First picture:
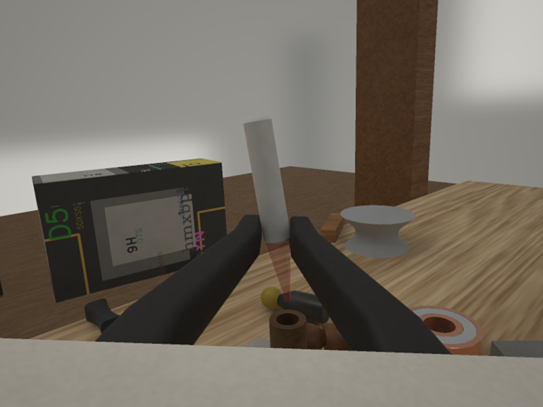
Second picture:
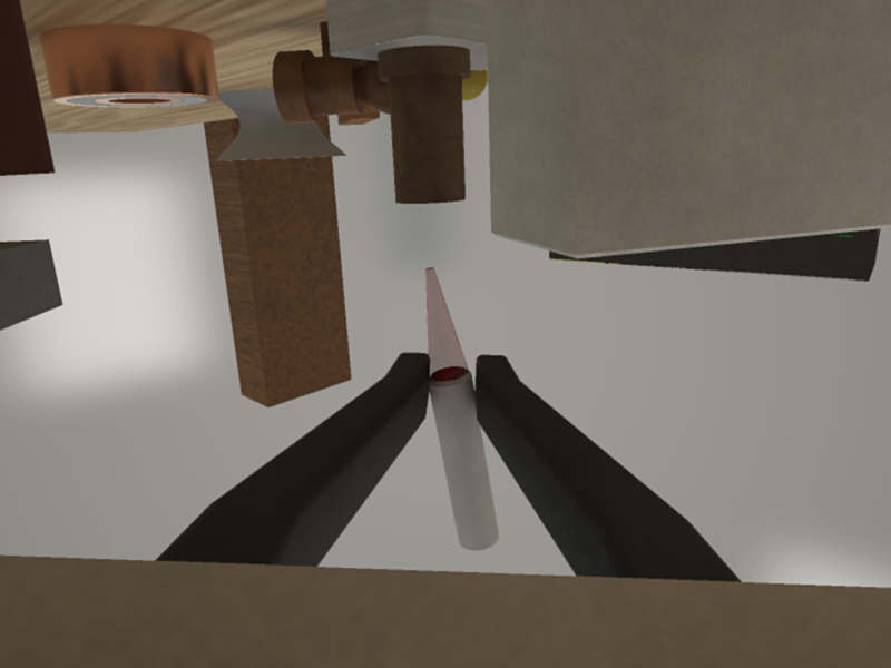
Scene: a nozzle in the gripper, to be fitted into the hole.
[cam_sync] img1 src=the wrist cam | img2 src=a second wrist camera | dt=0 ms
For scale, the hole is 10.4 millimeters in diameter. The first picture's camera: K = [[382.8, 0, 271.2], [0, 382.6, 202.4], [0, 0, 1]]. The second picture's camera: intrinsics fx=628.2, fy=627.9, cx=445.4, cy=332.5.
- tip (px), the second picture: (429, 268)
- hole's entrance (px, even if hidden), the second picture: (430, 200)
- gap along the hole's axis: 14.5 mm
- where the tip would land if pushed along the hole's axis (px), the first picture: (289, 332)
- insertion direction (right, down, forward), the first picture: [0.04, 0.97, 0.23]
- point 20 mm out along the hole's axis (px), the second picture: (434, 282)
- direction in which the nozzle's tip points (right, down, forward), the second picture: [-0.17, -0.94, -0.31]

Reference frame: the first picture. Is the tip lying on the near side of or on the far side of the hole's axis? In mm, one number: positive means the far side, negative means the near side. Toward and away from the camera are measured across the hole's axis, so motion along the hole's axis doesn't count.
-10.7

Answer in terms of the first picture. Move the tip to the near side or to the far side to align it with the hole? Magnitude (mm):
far side, 10.7 mm
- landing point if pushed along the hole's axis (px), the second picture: (426, 204)
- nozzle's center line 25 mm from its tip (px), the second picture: (447, 368)
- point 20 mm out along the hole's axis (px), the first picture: (286, 278)
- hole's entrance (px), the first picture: (287, 319)

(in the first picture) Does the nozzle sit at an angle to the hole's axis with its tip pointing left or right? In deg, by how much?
right, 7 degrees

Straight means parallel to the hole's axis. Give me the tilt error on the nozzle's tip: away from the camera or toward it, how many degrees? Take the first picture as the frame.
Toward the camera, 2°

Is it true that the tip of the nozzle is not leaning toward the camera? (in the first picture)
No
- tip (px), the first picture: (288, 301)

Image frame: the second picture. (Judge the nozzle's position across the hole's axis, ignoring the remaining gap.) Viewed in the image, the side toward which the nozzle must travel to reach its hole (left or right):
Right

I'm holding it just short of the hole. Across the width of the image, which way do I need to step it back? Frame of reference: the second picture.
To the right.
